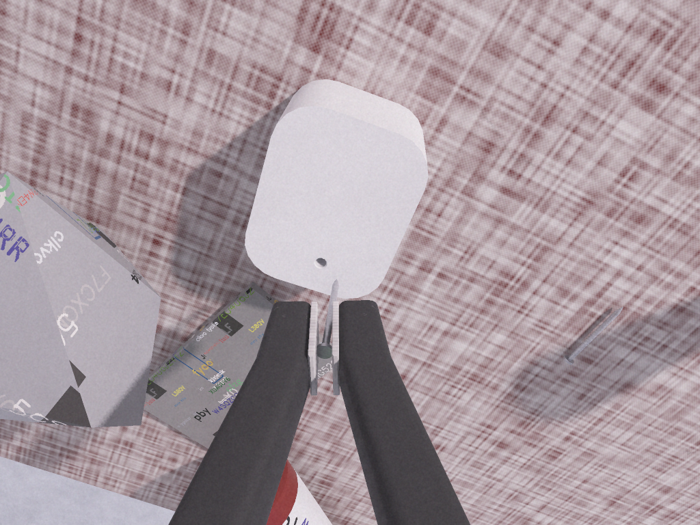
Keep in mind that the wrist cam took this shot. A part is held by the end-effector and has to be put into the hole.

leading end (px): (336, 279)
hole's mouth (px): (320, 263)
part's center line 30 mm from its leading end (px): (324, 350)
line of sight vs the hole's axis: 33°
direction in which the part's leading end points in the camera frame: [0.07, -0.55, 0.83]
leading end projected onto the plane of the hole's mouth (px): (340, 258)
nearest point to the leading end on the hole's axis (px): (316, 283)
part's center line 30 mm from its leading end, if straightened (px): (325, 350)
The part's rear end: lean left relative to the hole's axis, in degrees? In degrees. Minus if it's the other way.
0
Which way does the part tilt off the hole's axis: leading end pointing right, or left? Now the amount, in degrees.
0°
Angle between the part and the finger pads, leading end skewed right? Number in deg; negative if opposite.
5
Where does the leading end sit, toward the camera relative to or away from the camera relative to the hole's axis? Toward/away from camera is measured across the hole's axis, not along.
toward
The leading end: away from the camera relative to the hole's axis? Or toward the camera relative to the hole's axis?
toward
